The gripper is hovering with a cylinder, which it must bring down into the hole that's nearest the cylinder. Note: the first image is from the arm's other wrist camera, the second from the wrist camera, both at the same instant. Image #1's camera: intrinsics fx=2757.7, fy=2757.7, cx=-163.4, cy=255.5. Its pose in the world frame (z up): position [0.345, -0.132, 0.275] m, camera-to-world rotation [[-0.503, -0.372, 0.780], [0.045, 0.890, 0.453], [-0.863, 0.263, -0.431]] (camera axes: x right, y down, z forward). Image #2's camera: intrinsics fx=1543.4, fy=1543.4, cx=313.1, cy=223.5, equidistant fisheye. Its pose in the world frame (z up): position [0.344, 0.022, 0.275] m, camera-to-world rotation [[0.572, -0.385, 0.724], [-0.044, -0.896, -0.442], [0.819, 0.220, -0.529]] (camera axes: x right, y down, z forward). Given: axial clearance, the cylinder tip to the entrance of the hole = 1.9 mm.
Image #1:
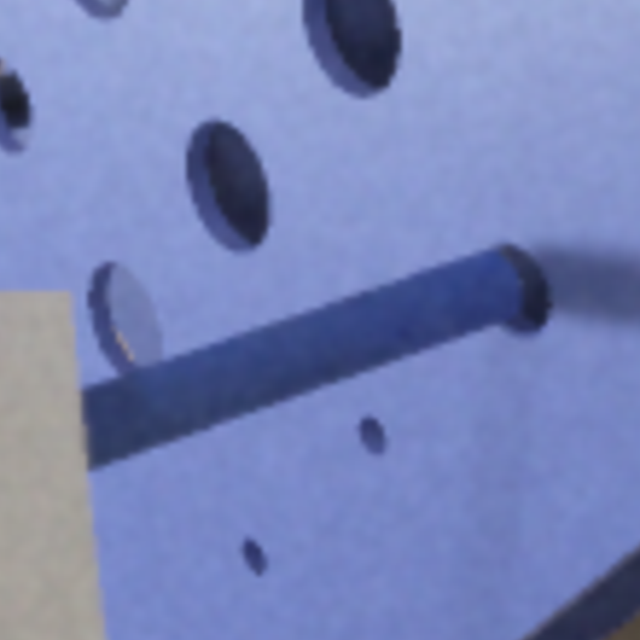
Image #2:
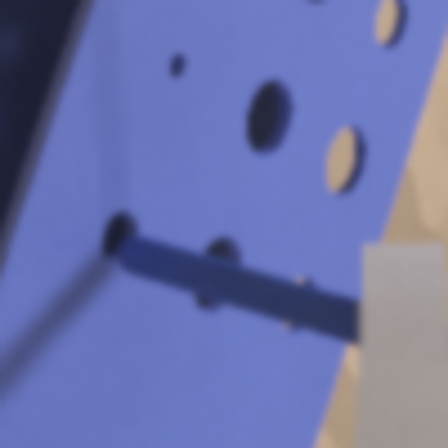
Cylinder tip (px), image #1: x=497, y=284
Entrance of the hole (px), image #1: x=515, y=291
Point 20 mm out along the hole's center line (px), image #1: x=249, y=385
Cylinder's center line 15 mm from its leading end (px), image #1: x=298, y=355
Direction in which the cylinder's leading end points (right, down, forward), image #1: [0.86, -0.26, 0.43]
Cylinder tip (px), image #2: x=131, y=253
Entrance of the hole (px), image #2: x=120, y=237
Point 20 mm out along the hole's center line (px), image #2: x=266, y=281
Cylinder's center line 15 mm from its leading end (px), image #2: x=240, y=286
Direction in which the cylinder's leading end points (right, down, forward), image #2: [-0.82, -0.22, 0.53]
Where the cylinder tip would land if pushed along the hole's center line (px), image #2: x=118, y=249
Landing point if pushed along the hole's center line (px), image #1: x=522, y=276
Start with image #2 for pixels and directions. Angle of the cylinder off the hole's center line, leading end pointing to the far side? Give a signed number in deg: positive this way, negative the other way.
0
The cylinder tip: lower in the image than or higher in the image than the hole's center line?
Lower
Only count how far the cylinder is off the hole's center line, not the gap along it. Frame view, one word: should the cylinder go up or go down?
up
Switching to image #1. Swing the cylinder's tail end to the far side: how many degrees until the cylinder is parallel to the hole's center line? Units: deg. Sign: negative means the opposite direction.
0
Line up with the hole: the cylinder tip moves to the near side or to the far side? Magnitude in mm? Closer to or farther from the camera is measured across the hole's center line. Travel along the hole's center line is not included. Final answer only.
1.1 mm to the far side
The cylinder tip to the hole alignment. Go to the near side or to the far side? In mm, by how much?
1.1 mm to the far side
